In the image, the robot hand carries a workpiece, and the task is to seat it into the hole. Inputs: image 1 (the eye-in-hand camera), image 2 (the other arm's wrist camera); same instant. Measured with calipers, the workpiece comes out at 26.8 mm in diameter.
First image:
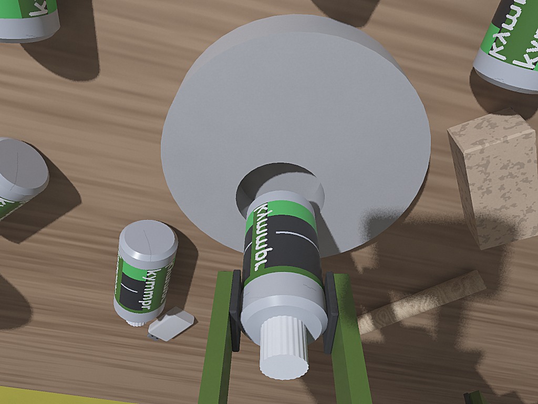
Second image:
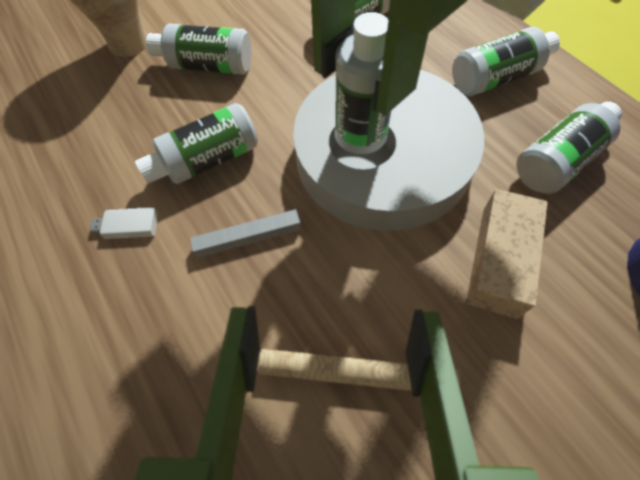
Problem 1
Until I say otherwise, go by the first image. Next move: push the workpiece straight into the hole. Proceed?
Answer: Yes. It's lined up and straight, so slide it straight in.

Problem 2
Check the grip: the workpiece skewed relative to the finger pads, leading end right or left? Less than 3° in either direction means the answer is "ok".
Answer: ok

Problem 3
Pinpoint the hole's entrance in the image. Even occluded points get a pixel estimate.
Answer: (280, 199)

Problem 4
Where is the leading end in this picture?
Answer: (280, 214)

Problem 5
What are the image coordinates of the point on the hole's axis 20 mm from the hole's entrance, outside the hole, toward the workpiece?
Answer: (280, 233)

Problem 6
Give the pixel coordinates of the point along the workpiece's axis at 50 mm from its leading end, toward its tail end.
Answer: (283, 322)

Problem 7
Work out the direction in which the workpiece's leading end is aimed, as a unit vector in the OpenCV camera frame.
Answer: [0.01, -0.62, 0.78]

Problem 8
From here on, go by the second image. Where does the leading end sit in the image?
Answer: (360, 135)

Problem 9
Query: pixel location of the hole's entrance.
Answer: (362, 141)

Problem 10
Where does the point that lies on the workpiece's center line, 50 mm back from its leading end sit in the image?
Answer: (368, 55)

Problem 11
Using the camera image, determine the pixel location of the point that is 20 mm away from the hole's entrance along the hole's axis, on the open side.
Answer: (364, 114)

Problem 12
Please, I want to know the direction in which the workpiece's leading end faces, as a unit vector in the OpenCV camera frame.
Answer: [0.03, 0.46, 0.89]

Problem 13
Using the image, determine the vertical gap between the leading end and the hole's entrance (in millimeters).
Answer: 6 mm

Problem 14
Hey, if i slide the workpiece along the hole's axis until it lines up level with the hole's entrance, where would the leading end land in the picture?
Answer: (359, 144)

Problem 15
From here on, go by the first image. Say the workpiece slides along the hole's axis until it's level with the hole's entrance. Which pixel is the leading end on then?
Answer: (280, 204)

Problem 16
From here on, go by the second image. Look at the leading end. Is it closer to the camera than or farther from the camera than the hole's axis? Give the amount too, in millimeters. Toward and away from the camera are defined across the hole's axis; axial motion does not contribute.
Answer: closer, 2 mm
